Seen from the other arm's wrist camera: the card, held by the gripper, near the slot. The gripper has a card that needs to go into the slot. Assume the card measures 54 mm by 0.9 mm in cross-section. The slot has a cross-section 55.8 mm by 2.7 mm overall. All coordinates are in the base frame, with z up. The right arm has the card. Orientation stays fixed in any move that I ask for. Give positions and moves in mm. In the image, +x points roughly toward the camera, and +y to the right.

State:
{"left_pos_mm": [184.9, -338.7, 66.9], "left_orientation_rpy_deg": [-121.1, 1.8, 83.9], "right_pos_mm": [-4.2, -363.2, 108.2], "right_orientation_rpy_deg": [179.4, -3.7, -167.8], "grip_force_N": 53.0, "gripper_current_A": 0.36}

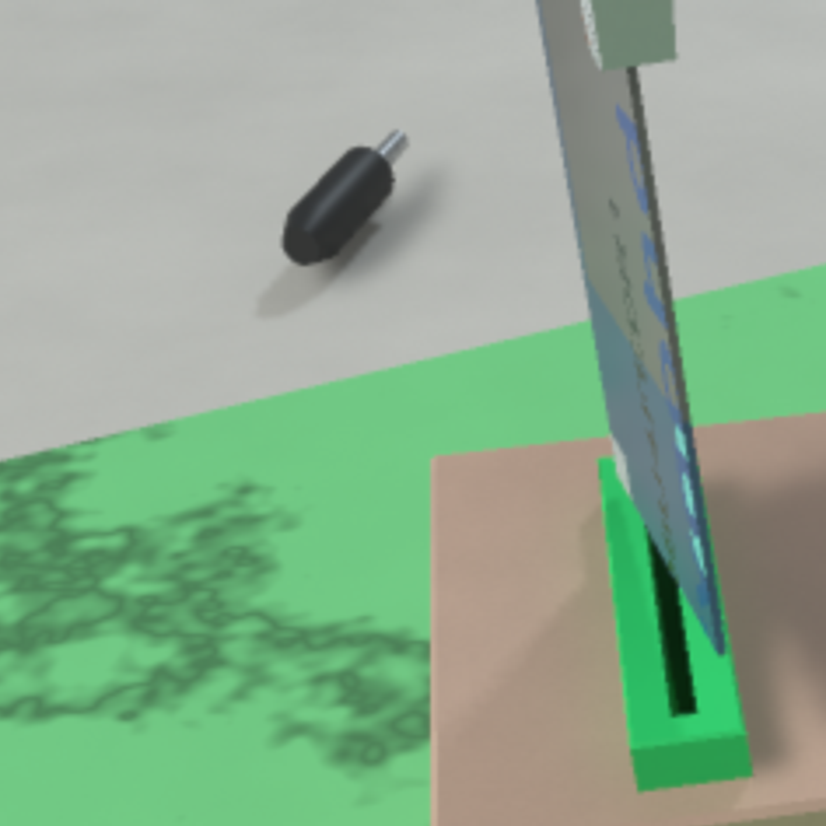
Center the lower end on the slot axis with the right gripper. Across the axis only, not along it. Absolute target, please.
[-7.7, -364.2, 108.2]
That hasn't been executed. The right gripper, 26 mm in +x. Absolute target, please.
[21.8, -363.2, 108.2]
